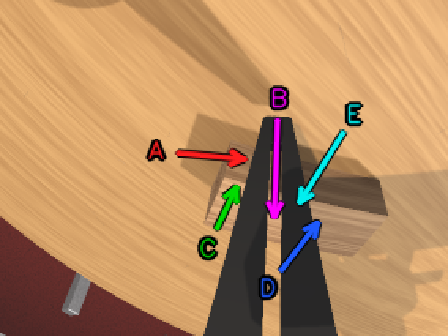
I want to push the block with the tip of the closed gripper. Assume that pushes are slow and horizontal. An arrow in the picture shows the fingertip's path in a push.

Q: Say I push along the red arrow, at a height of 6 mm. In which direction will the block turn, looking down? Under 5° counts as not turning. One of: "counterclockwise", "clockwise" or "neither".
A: clockwise
